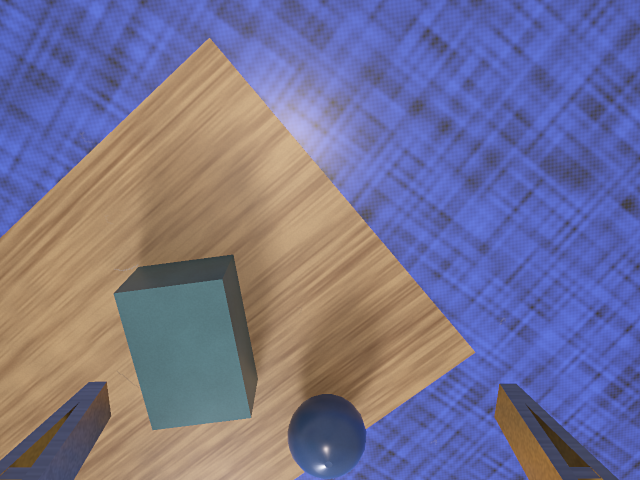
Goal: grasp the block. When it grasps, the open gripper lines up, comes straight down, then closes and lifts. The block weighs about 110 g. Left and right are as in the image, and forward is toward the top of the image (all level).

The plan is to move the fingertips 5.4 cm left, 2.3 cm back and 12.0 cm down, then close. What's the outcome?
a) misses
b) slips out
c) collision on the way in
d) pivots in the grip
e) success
e
